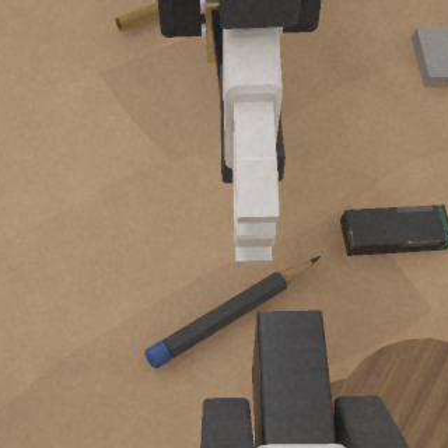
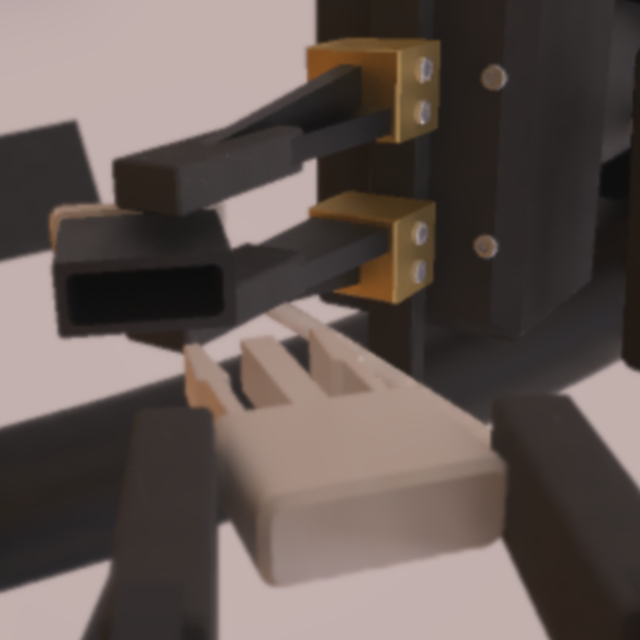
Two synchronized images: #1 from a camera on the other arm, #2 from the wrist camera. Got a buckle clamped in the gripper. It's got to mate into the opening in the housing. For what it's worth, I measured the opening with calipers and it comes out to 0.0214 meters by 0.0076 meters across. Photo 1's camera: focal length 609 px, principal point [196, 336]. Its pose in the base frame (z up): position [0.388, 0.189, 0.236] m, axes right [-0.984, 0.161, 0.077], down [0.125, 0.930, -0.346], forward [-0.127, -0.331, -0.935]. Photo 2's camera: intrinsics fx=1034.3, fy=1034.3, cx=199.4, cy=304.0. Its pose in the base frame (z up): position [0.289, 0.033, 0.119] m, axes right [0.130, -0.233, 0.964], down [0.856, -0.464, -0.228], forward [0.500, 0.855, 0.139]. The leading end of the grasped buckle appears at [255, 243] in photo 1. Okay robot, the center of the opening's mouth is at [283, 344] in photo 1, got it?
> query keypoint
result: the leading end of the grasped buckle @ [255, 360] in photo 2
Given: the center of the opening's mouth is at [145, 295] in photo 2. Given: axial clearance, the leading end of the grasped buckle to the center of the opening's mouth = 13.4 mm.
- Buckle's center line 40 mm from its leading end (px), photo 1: [248, 58]
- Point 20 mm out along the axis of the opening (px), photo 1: [277, 255]
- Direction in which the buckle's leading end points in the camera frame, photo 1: [0.01, 0.95, -0.31]
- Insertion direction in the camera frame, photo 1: [0.00, 0.88, -0.47]
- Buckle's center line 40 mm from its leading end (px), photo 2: [386, 522]
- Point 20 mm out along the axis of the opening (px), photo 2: [150, 350]
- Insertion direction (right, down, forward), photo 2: [-0.08, -0.33, 0.94]
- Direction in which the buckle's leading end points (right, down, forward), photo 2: [-0.25, -0.32, 0.91]
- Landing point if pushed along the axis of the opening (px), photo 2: [243, 323]
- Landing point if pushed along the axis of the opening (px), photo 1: [259, 308]
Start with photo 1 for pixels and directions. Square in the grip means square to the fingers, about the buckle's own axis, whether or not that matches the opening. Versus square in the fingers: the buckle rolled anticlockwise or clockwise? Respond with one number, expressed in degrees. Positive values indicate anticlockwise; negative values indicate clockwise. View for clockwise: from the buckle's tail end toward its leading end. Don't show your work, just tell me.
0
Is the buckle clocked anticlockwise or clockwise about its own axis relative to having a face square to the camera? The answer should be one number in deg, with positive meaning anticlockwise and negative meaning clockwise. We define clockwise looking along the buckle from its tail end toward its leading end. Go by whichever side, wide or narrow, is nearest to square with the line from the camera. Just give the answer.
4
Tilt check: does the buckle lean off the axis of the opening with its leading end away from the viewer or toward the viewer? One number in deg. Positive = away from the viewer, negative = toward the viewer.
10
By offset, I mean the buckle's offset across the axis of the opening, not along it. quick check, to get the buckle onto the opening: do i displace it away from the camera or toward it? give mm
away from the camera, 14 mm
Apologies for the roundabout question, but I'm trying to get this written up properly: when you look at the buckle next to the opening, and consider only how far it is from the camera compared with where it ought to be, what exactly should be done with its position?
Move it farther from the camera
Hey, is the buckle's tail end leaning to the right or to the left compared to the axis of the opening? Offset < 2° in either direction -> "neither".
neither
